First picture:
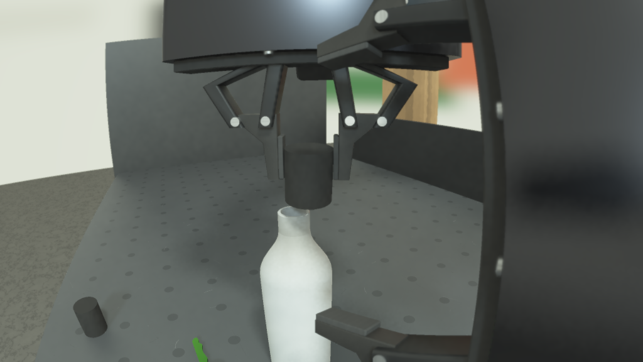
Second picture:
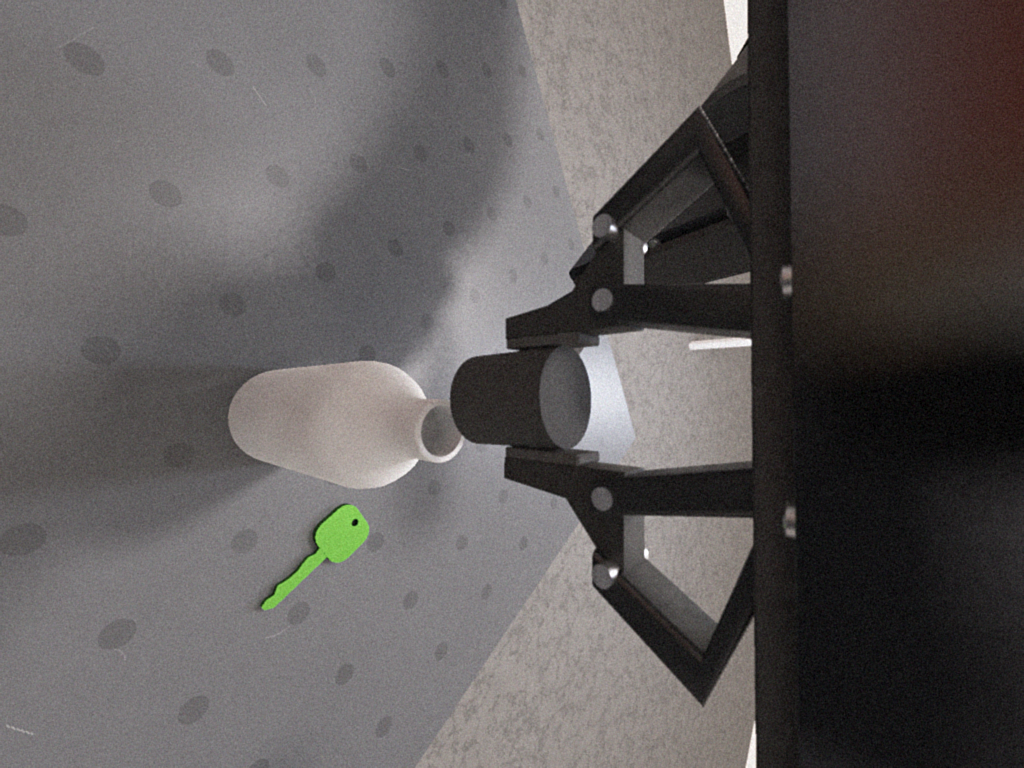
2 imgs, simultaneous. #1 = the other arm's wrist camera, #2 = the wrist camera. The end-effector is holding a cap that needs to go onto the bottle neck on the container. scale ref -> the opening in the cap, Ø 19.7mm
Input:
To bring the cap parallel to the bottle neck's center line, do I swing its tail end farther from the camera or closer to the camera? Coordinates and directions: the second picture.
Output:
closer
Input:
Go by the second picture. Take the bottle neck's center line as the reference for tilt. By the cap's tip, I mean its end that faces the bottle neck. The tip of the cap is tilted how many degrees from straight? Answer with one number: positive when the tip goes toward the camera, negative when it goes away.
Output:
+4°
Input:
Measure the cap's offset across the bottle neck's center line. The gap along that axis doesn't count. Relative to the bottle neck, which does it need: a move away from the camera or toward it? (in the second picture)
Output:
toward
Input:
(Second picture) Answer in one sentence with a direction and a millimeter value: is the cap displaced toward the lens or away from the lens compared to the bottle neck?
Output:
It is displaced 6 mm away from the lens.
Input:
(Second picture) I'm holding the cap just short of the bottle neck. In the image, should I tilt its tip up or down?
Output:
Up
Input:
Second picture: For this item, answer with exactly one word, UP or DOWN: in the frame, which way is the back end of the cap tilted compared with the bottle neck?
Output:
UP
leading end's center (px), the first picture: (308, 199)
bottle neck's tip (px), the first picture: (293, 211)
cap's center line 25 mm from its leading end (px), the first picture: (309, 153)
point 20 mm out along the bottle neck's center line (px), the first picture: (292, 176)
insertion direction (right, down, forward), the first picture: [0.00, 0.96, 0.27]
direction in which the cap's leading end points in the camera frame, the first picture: [-0.03, 0.94, 0.34]
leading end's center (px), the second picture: (480, 399)
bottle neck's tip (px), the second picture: (442, 430)
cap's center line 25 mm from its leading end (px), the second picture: (558, 397)
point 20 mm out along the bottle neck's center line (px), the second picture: (493, 435)
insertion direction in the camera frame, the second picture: [-0.75, 0.02, 0.67]
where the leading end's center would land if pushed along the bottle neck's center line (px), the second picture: (459, 399)
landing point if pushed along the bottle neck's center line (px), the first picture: (308, 215)
